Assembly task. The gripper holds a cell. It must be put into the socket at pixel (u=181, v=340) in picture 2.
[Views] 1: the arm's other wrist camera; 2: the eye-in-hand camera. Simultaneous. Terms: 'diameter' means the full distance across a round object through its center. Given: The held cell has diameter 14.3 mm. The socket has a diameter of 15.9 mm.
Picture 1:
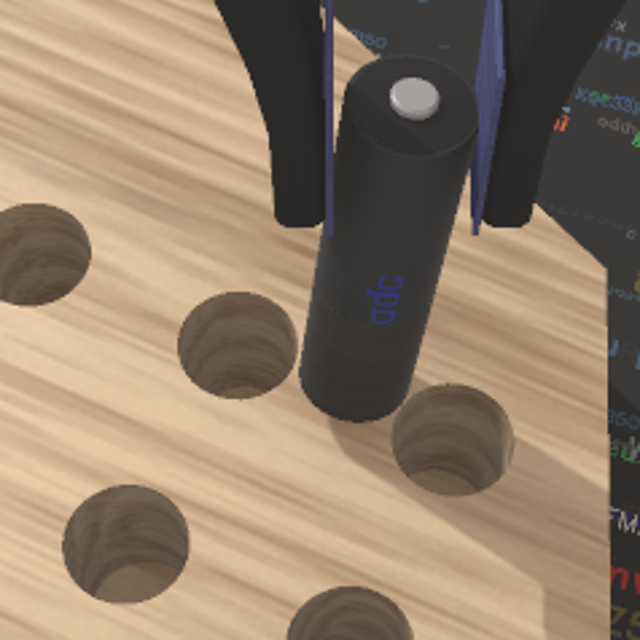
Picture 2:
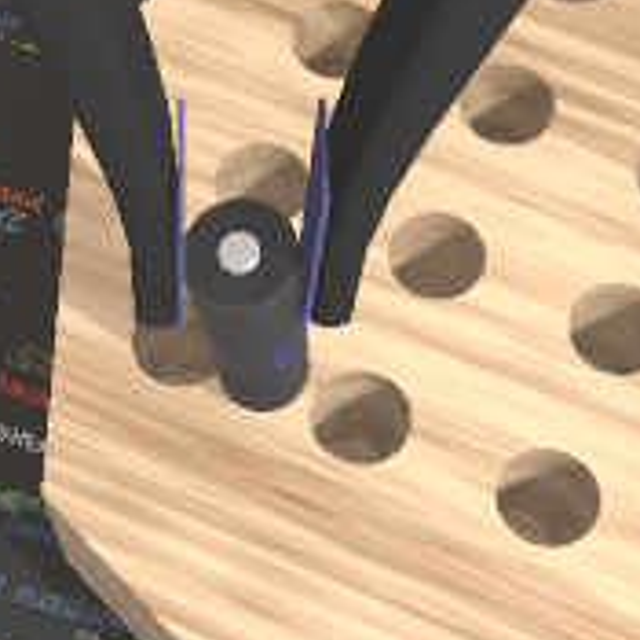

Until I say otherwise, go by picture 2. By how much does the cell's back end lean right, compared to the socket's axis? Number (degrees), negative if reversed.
-5
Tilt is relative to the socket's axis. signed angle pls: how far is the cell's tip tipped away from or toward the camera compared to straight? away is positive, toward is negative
+9°
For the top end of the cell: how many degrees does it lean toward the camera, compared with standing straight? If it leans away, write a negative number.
+9°
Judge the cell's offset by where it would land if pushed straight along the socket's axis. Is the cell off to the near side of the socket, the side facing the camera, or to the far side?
near
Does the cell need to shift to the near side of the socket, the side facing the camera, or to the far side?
far
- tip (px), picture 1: (354, 377)
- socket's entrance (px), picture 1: (452, 439)
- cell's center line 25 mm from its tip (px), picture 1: (380, 255)
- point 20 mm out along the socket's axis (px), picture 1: (467, 372)
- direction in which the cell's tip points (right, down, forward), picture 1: [-0.11, 0.52, 0.85]
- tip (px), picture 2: (263, 367)
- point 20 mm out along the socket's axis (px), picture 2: (177, 280)
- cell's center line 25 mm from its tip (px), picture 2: (253, 318)
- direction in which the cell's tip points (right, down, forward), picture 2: [0.11, 0.16, 0.98]
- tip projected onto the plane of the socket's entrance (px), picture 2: (262, 378)
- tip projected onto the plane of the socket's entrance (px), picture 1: (353, 391)
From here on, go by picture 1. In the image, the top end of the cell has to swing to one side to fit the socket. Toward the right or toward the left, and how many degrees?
Toward the left, 4°
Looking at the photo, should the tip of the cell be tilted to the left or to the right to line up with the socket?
To the right.
